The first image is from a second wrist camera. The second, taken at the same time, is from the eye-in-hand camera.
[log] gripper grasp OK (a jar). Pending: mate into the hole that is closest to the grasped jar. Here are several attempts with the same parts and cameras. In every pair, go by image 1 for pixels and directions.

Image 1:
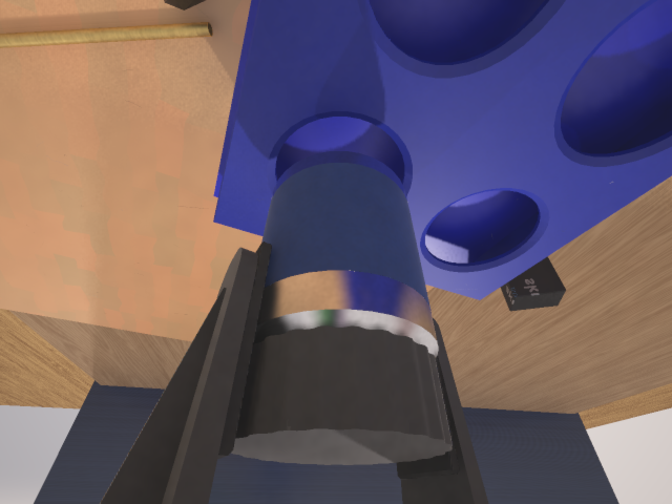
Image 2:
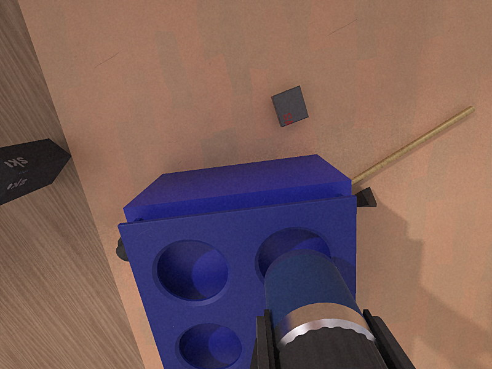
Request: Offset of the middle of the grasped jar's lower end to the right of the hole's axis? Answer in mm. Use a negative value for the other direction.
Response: -0.2
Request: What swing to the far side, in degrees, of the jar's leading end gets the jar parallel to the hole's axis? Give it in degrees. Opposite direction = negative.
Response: 0
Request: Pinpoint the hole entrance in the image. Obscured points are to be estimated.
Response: (339, 182)
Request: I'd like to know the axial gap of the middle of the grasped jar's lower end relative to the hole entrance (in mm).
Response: 11.0 mm

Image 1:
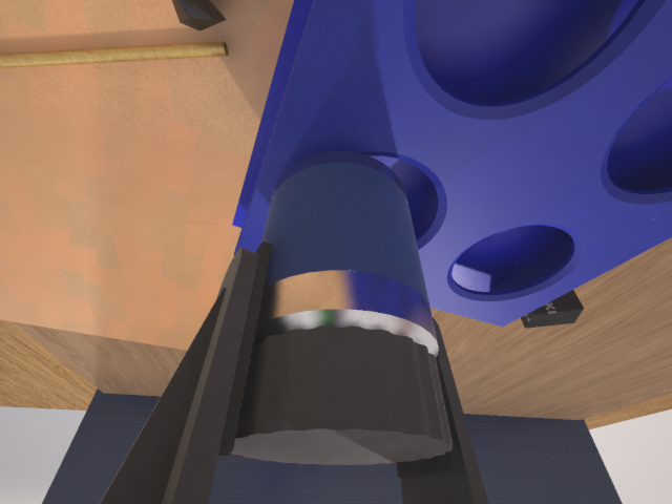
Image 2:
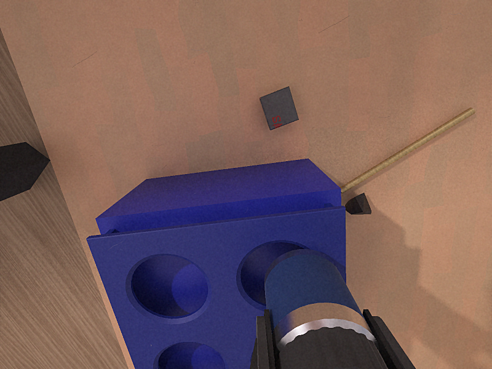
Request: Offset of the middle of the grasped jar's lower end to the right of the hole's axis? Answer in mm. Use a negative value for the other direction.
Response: -7.9
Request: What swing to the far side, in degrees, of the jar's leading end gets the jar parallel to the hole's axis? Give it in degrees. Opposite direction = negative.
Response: 0
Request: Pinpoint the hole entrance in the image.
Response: (369, 218)
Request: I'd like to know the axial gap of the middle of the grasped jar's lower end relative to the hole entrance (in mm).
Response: 0.1 mm

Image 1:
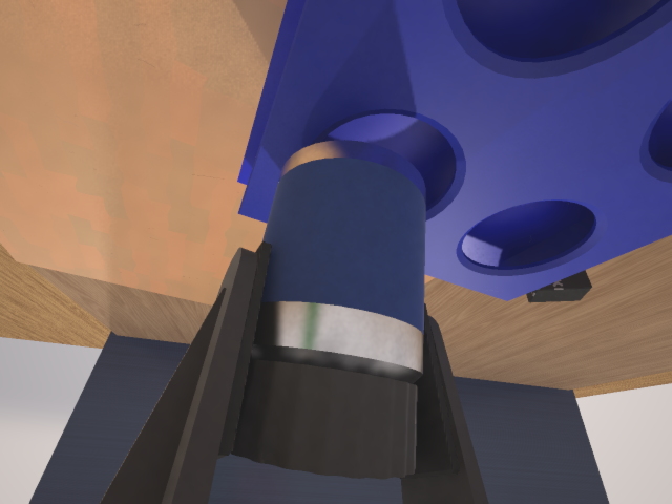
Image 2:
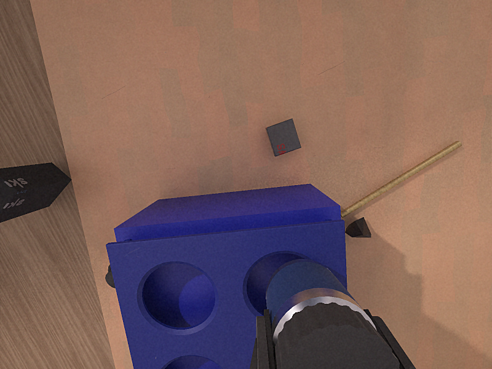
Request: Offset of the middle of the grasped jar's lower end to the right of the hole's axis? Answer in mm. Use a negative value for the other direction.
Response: -7.0
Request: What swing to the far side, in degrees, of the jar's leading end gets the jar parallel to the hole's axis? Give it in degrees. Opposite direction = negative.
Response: 8
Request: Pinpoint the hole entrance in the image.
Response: (380, 183)
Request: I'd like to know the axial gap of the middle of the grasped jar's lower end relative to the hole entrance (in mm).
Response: 4.9 mm

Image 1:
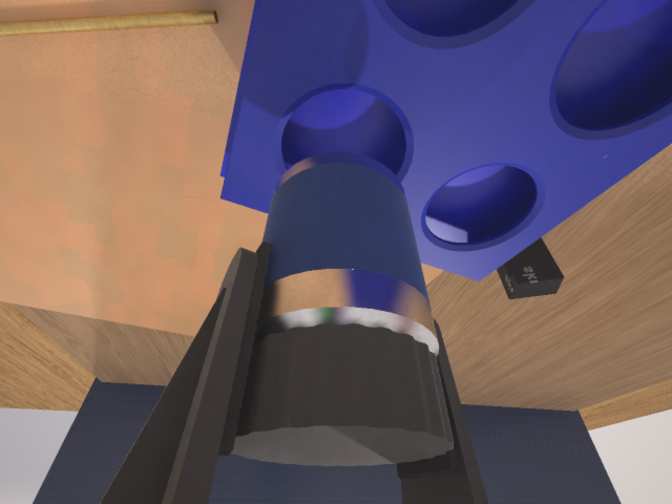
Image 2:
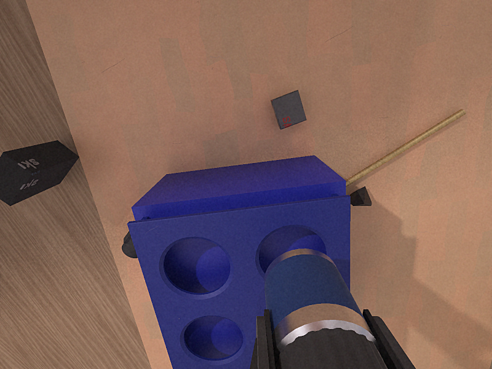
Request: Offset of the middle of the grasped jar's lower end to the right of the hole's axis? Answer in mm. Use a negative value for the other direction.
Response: -1.3
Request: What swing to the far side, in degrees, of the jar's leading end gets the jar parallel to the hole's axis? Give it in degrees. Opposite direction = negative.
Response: 0
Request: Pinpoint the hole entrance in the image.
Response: (343, 156)
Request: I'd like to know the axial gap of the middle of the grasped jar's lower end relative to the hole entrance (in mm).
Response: 19.4 mm
